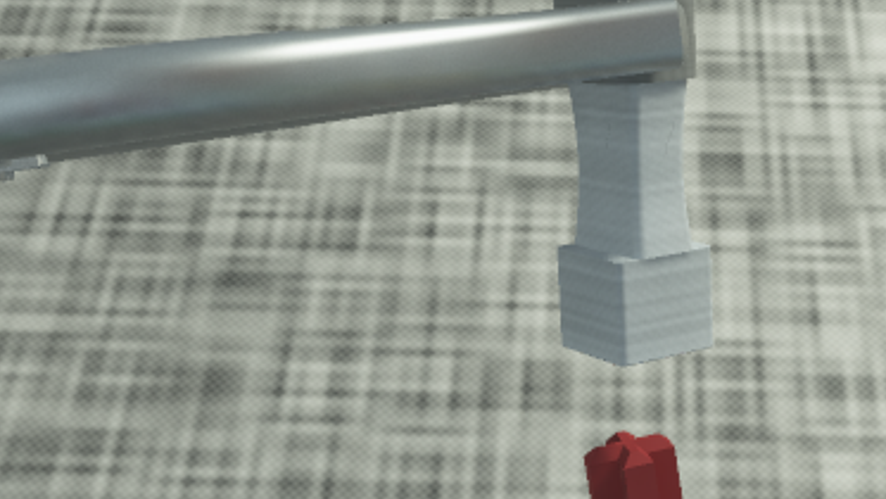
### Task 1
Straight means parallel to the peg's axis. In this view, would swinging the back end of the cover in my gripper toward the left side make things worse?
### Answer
No
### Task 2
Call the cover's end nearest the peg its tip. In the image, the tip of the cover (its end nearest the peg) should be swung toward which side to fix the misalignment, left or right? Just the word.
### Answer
right
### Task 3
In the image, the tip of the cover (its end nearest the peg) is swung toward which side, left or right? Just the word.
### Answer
left
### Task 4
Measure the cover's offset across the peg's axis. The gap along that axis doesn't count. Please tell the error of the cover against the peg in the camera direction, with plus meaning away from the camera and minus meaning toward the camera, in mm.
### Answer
-4 mm
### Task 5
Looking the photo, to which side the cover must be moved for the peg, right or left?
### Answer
Left
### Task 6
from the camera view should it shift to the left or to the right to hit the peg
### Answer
to the left
